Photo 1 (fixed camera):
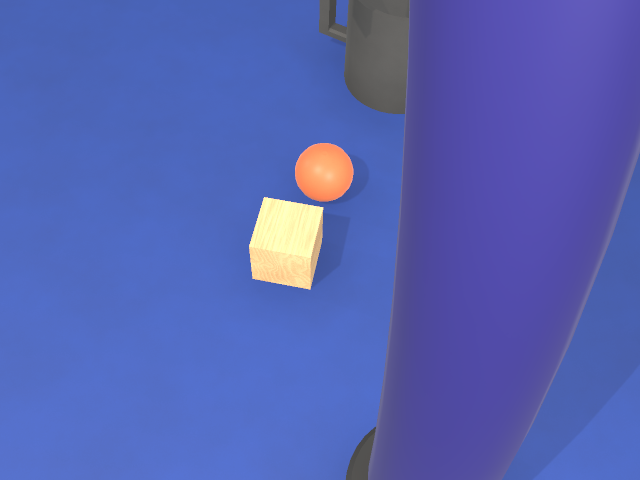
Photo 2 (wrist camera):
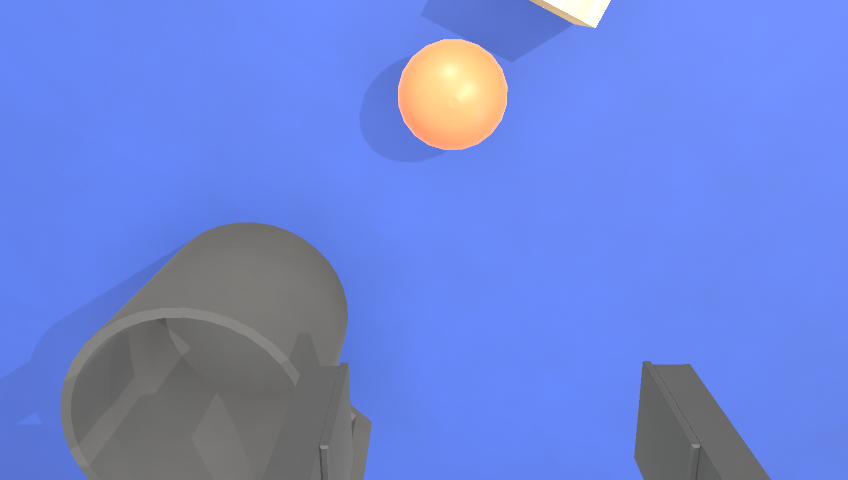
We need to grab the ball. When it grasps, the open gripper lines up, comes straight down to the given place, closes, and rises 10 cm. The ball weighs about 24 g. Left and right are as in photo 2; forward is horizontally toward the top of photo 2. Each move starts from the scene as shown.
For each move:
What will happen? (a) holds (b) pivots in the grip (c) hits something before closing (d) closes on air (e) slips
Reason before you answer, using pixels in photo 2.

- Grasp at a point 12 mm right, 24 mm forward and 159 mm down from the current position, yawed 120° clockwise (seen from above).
Open fingertips: (462, 183) and (531, 65)
Their height above the table: 38 mm
Way in: clear.
The fingers overlap it by 2 mm from their tips.
They meet a corner or a slope.
That's too steep for friction to hold.
Answer: e

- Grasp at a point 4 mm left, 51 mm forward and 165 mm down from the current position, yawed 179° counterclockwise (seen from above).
Open fingertips: (384, 46) and (521, 48)
Their height above the table: 33 mm
Way in: clear.
The fingers overlap it by 7 mm from their tips.
They meet a corner or a slope.
That's too steep for friction to hold.
Answer: e

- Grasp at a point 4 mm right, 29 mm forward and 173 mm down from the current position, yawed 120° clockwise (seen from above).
Open fingertips: (440, 161) and (505, 47)
Their height above the table: 24 mm
Way in: clear.
The fingers overlap it by 18 mm from their tips.
Width at the pads: 41 mm
Once gripped, the pads press on it about 10° from head-on.
Weight: about 24 g
Center of mass: (452, 95), 8 mm horizontally from the middle of where it's gripped
The pads can hold that.
Answer: a
